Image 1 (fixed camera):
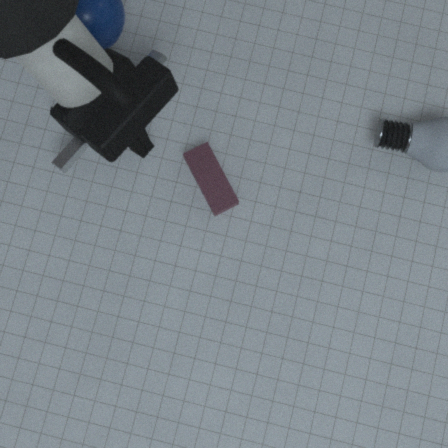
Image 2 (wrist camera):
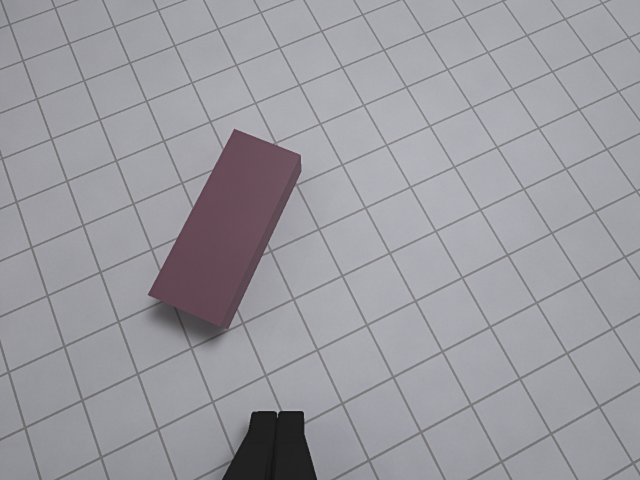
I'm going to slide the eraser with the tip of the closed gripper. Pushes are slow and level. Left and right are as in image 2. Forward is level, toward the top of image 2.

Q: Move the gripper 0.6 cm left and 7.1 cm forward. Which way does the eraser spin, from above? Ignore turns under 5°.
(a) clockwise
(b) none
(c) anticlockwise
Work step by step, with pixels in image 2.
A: The push goes from (278, 437) to (266, 202).
In image 2, it goes mostly up.
The center of mass is at (231, 227).
The push's line passes right of the center of mass.
Pushing up, right of the center of mass, turns it counterclockwise.
Answer: c
